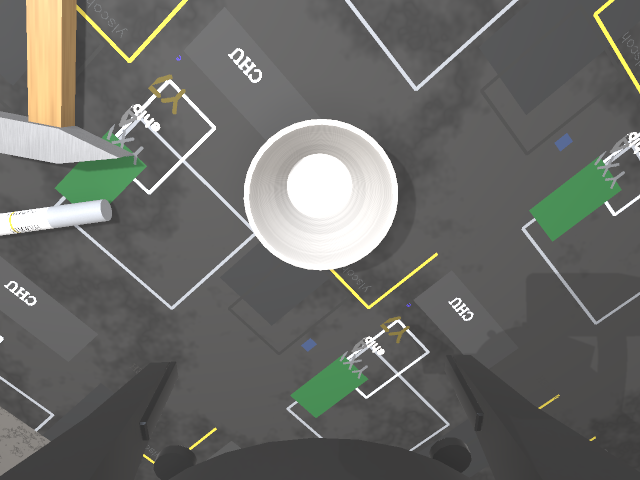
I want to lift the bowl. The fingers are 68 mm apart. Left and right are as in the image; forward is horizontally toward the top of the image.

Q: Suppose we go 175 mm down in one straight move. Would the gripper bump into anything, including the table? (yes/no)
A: no
